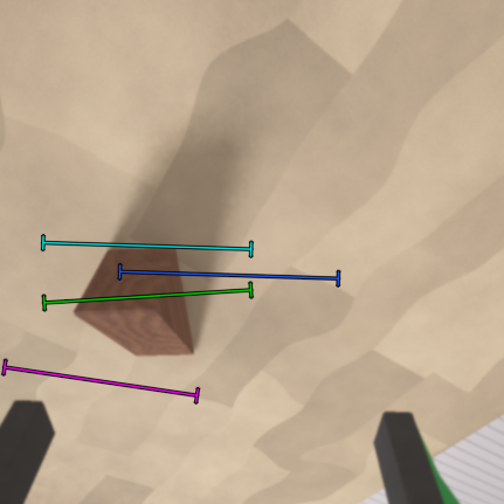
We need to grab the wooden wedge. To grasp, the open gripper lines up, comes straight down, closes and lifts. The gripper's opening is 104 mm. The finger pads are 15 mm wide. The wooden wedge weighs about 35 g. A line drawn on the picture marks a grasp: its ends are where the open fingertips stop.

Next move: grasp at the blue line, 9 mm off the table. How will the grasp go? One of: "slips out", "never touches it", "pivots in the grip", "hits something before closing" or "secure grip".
hits something before closing
